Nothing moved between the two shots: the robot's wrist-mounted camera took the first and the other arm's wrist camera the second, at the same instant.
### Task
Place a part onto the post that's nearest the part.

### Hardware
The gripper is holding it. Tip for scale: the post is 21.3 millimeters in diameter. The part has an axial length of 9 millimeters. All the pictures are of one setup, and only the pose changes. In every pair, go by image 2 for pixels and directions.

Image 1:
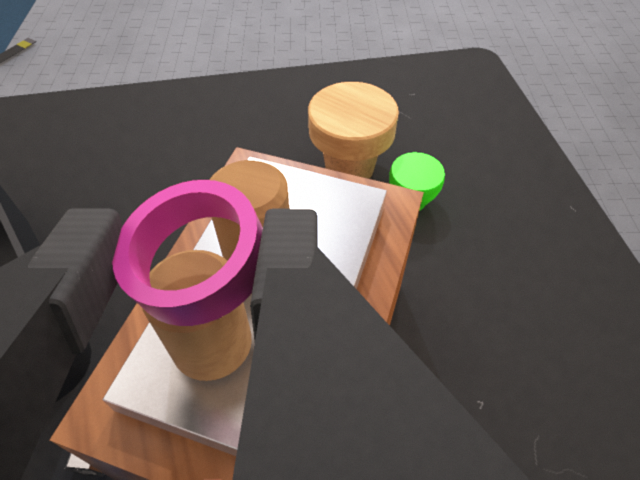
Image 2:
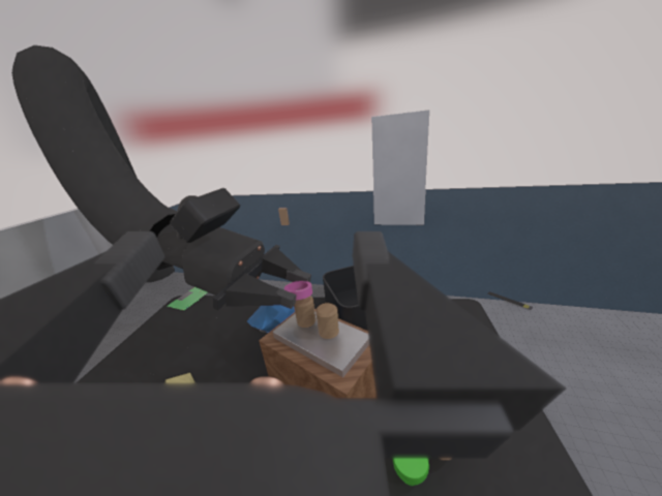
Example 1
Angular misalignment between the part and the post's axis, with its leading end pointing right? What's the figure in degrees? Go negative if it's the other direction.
-2

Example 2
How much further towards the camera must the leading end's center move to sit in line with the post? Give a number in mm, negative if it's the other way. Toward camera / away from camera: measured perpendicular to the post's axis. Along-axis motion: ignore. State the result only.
-4

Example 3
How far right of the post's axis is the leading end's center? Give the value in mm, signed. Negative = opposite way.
-3

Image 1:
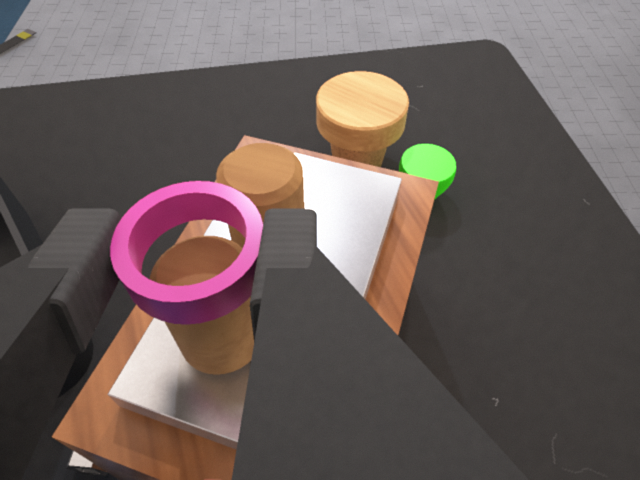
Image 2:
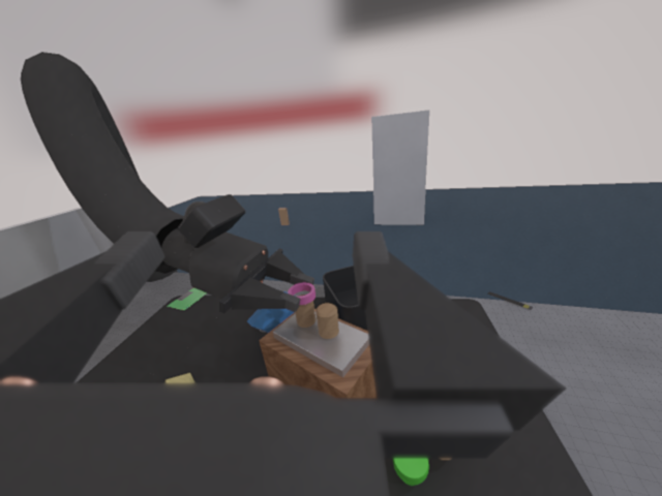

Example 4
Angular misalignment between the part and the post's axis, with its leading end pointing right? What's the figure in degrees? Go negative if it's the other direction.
0

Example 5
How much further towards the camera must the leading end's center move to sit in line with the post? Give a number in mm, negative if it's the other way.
0

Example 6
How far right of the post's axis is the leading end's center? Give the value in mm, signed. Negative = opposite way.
0

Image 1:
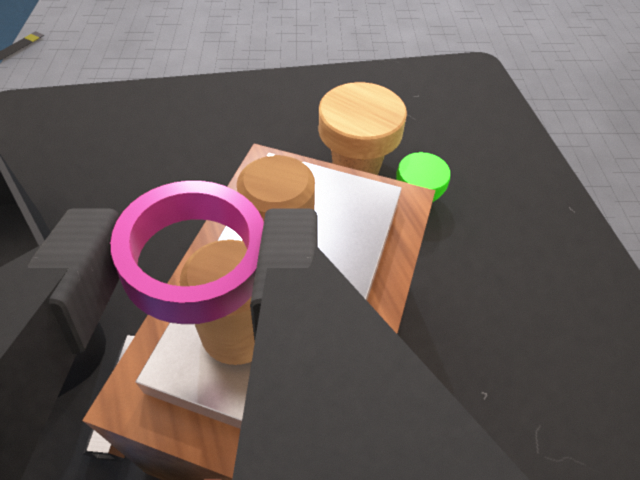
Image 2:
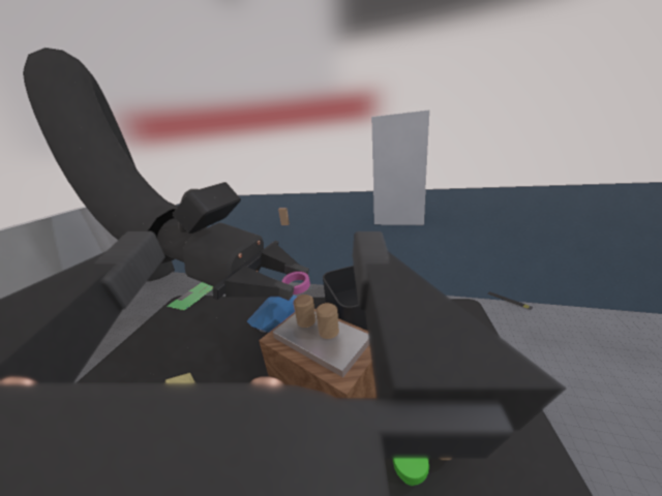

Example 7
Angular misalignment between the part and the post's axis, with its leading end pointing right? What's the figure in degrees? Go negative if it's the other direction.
3

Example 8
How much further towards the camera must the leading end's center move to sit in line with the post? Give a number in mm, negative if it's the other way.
6

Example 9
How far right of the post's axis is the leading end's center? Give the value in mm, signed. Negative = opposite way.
-4

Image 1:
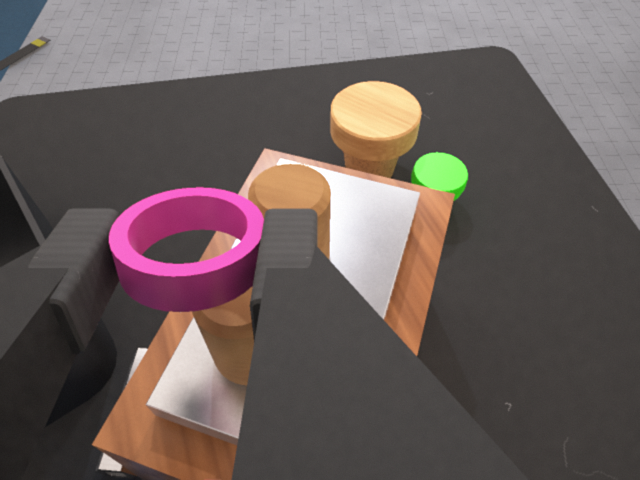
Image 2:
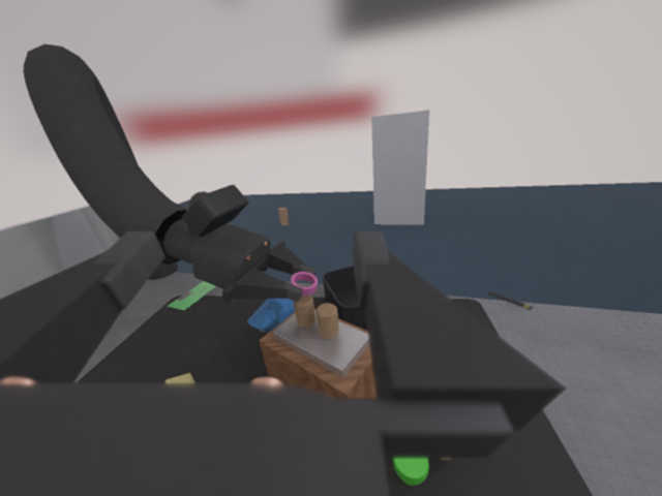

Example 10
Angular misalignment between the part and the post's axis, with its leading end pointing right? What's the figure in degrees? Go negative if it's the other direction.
-13

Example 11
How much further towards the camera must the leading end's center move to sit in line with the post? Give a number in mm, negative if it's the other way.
6

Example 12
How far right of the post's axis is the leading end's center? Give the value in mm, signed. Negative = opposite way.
3

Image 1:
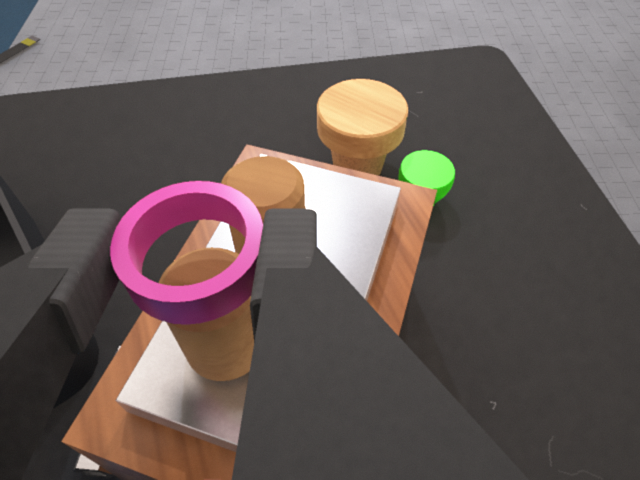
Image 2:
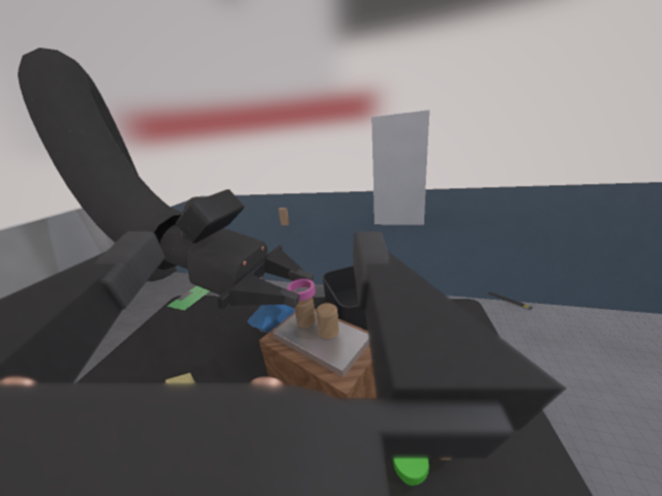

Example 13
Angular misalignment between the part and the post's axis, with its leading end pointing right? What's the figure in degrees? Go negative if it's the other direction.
0

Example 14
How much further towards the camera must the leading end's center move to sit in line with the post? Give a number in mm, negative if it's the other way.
0

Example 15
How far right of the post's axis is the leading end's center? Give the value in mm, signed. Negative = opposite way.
0

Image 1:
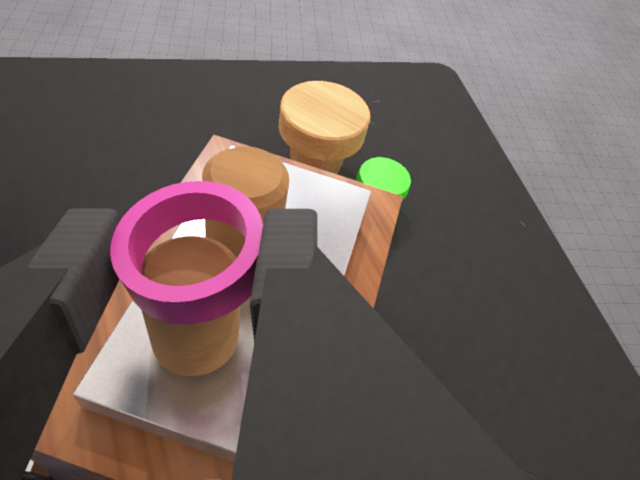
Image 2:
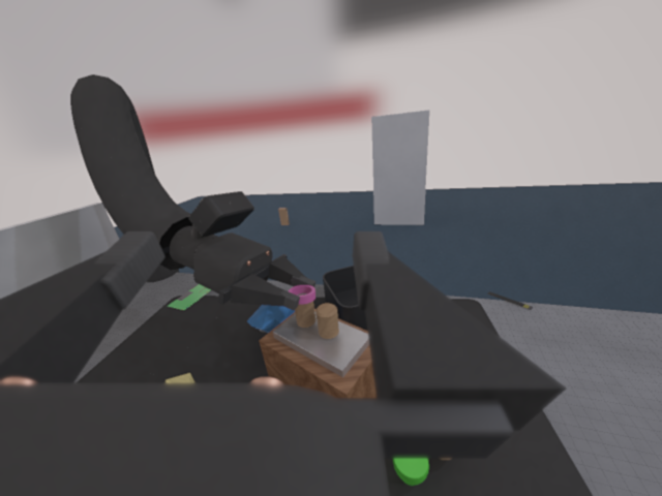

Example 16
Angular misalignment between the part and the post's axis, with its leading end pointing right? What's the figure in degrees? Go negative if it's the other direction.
-4

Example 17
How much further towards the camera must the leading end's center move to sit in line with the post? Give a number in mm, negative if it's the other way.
-2

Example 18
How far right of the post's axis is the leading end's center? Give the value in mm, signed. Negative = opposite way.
0
